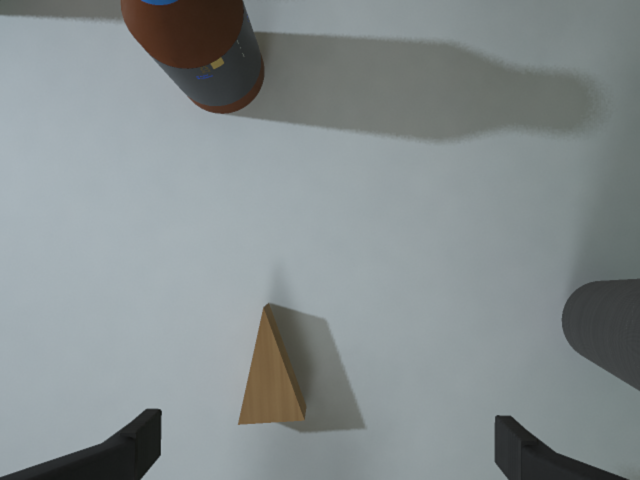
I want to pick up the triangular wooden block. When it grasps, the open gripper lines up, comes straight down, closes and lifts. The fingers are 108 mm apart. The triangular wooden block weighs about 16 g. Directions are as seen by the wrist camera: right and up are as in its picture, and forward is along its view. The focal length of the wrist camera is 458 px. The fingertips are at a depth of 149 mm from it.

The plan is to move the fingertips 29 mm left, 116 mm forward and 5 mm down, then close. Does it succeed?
Yes.

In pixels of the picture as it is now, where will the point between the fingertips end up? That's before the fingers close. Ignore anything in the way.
(272, 358)

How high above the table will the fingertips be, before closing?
11 mm
